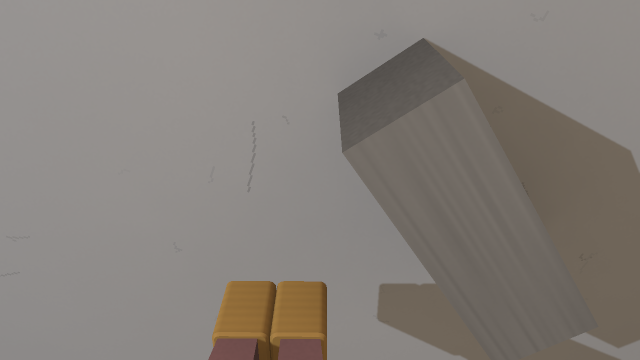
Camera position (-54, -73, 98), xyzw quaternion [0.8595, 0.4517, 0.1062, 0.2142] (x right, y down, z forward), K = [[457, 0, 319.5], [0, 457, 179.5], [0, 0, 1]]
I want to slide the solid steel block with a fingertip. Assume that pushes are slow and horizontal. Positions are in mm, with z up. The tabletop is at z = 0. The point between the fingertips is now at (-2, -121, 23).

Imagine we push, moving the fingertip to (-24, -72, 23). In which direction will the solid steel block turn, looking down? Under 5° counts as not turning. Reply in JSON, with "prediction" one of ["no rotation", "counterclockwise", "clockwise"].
{"prediction": "clockwise"}

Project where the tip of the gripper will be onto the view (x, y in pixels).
(432, 98)

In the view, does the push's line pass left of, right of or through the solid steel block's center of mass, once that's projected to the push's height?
Left of it
